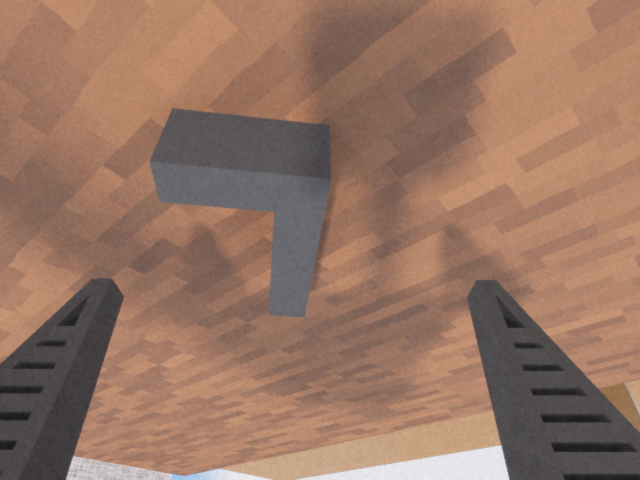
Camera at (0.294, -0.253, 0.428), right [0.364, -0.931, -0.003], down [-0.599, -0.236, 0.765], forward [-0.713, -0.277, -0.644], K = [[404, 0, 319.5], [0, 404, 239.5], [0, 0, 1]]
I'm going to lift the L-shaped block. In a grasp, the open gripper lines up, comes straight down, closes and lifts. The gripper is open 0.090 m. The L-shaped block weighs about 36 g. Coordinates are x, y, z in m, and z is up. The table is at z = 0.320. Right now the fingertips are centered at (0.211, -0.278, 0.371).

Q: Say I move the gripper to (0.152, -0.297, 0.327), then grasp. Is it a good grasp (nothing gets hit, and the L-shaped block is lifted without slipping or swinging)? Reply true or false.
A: true

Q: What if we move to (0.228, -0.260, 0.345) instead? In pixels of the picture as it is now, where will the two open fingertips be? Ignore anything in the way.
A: (72, 153) and (428, 155)

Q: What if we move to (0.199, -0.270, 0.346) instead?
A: (115, 235) and (406, 236)
